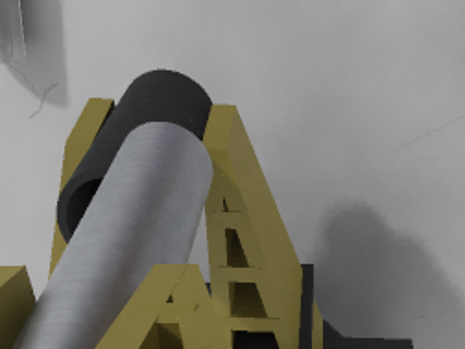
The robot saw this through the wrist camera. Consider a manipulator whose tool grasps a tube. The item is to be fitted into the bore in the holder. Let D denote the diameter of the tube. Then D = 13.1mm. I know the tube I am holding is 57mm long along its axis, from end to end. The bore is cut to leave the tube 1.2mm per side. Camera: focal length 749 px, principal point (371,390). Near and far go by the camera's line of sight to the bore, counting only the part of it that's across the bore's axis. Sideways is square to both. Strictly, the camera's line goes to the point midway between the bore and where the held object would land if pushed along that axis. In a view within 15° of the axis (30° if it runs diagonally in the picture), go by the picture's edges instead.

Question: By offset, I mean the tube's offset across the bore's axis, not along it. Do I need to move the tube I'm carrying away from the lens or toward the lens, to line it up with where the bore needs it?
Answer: I need to move it away from the lens.

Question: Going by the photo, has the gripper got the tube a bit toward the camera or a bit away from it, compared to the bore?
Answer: A bit toward the camera, 12.7 mm.

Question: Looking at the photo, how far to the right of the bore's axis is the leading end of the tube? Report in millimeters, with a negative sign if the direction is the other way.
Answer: +2.6

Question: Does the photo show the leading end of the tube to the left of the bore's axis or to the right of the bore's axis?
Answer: right

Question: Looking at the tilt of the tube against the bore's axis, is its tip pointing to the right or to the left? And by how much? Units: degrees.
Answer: 0°

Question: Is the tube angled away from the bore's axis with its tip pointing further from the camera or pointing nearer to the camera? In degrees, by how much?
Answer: nearer, 1°

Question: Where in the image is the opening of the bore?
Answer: (119,225)

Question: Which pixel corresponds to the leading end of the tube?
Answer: (166,166)

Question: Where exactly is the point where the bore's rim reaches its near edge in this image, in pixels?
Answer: (137,184)

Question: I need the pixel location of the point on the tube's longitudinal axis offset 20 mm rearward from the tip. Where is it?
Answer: (137,237)

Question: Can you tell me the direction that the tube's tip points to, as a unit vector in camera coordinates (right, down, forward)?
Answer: [-0.02, -0.66, 0.75]

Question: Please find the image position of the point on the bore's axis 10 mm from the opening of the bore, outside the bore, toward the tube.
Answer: (103,259)

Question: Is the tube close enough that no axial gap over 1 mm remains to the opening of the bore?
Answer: yes

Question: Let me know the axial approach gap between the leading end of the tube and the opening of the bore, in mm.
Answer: 0.3 mm

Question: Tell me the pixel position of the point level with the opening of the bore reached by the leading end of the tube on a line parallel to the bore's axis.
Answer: (167,165)

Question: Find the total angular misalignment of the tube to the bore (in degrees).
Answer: 1°
